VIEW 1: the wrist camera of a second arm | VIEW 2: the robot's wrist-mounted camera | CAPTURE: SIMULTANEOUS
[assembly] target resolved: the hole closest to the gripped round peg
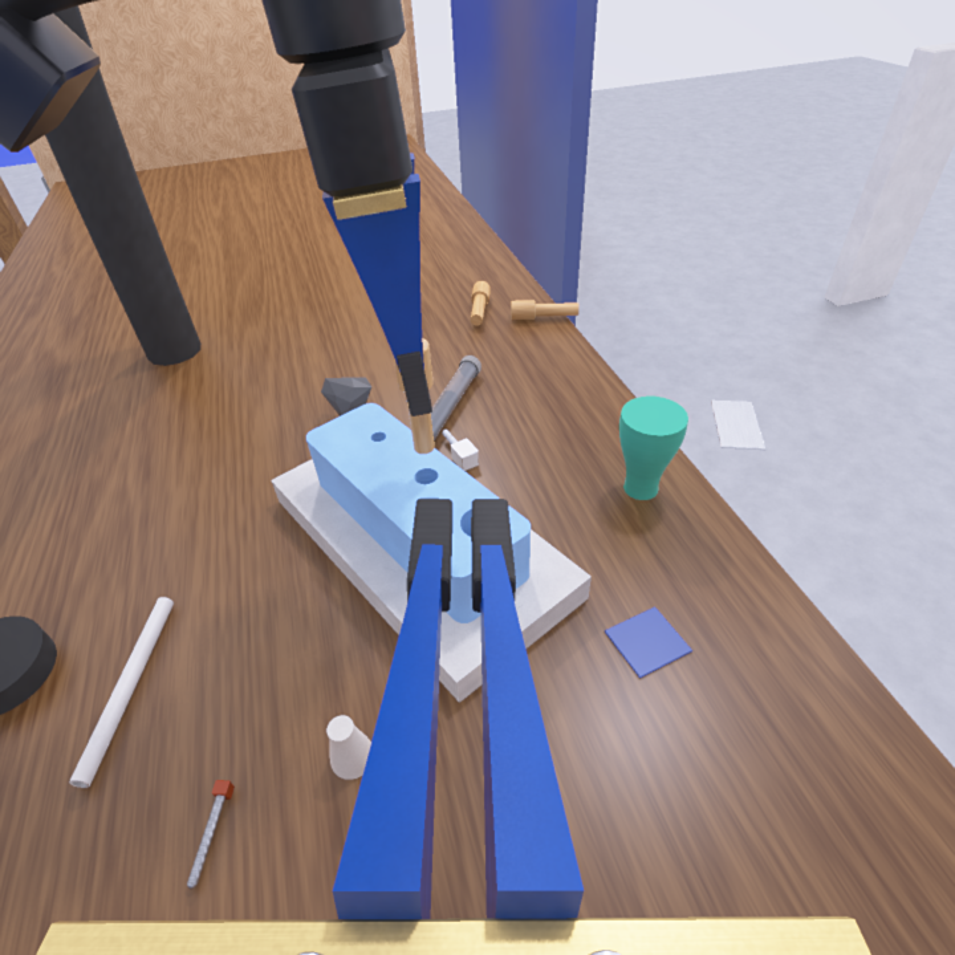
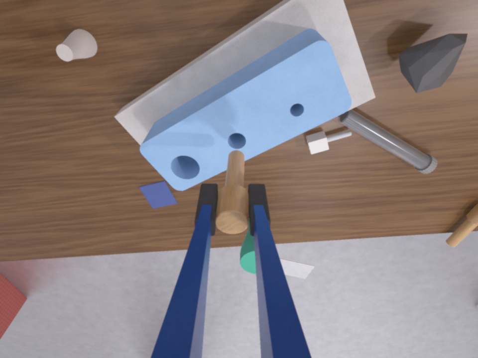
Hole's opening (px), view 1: (426, 476)
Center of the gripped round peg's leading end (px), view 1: (424, 447)
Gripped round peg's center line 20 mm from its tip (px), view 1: (420, 417)
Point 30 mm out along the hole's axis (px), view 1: (420, 434)
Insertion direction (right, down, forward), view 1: [0.05, 0.72, 0.69]
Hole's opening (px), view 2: (236, 141)
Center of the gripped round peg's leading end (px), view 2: (236, 157)
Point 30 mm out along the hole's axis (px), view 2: (235, 163)
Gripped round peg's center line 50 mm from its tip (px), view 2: (232, 207)
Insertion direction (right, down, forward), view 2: [0.03, -0.60, 0.80]
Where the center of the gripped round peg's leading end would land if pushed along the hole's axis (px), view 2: (237, 142)
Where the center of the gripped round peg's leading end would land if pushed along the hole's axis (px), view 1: (428, 475)
